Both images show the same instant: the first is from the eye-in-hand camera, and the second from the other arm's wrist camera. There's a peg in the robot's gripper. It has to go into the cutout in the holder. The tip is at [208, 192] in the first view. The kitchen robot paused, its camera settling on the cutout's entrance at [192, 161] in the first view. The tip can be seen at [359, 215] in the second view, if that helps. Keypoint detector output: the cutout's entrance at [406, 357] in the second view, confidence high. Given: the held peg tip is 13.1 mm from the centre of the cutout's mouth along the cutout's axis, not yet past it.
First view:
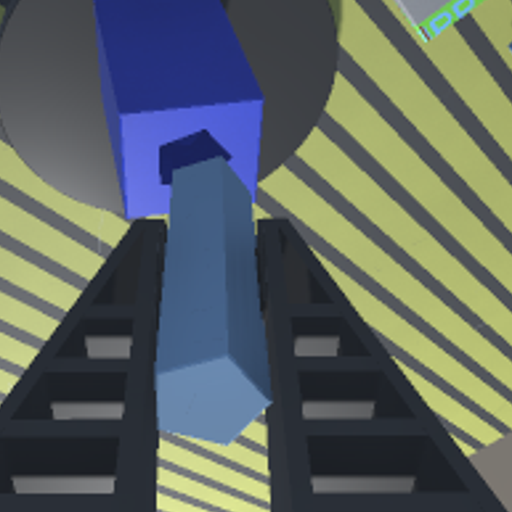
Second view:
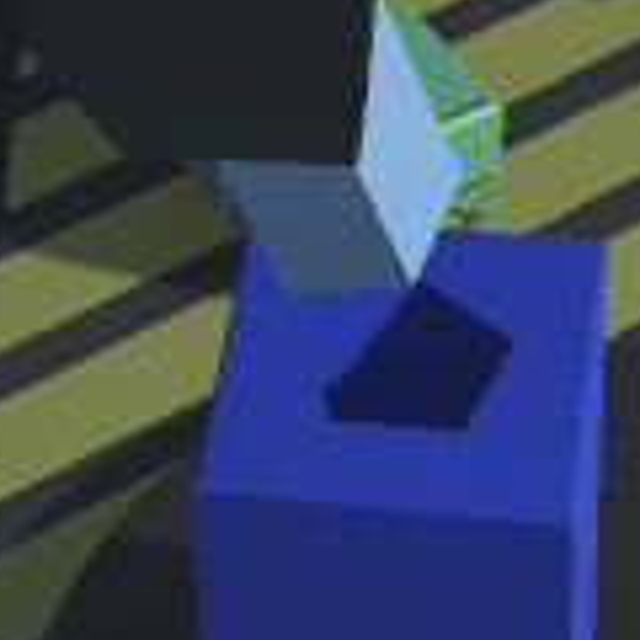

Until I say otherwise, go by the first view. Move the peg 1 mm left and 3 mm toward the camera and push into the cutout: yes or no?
No. That move goes the wrong way. Swing the peg's rear end 8° right and 17° away from the camera, pivoting on its tip. Move the peg 1 mm left and 3 mm away from the camera. Then slide it straight in.
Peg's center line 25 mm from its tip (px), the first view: [208, 266]
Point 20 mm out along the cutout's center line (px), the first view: [214, 231]
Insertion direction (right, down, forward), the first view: [-0.20, -0.68, 0.71]
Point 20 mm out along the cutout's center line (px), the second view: [406, 150]
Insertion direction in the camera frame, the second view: [0.00, 0.81, 0.58]
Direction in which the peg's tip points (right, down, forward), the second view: [0.26, 0.67, 0.69]
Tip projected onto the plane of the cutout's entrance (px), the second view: [361, 350]
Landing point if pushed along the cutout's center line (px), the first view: [194, 147]
